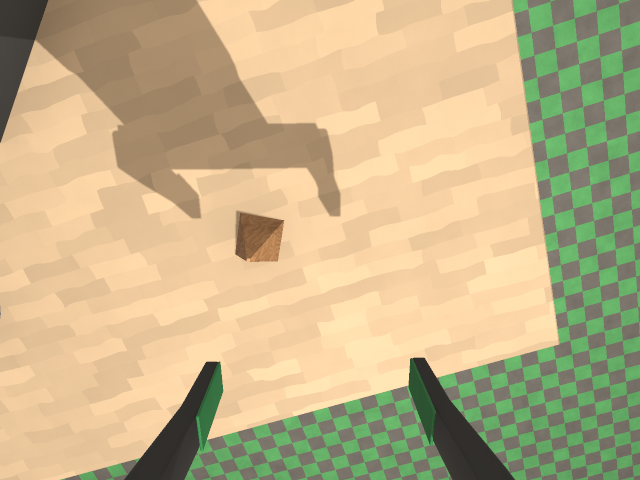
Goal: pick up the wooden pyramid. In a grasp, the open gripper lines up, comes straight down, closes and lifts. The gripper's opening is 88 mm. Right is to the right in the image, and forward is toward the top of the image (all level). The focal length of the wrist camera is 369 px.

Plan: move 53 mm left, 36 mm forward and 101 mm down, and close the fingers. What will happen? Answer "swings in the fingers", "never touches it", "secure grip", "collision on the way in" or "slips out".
secure grip

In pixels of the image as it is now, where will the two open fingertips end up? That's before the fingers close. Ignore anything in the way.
[175, 241] and [301, 239]

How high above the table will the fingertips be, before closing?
33 mm

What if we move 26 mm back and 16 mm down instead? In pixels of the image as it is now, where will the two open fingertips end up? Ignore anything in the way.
[232, 398] and [398, 394]

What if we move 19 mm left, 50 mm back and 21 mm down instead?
[203, 429] and [360, 425]
